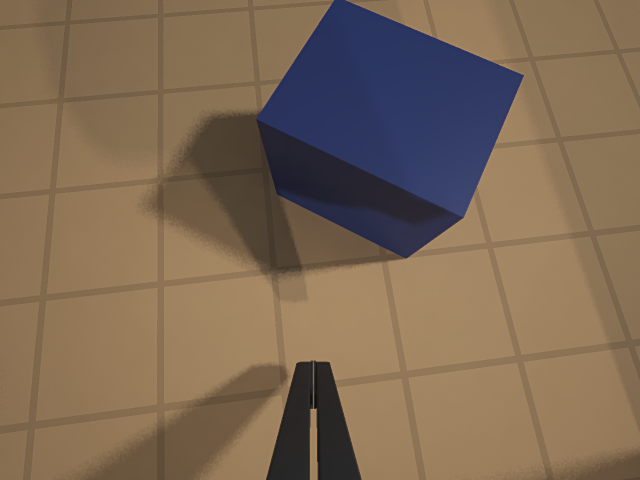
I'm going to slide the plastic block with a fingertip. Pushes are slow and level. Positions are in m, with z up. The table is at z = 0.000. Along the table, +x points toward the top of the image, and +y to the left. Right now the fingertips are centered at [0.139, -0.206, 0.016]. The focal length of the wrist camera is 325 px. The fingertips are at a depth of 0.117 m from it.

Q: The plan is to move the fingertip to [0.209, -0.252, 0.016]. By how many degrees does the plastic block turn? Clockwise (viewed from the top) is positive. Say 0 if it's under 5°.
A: -31
